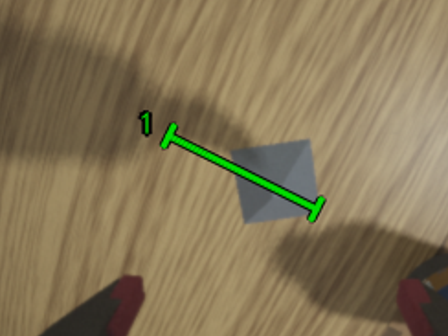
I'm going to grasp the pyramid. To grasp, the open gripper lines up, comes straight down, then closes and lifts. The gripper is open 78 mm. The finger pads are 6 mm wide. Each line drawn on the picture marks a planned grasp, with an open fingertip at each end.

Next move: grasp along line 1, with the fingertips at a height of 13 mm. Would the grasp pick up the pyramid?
No
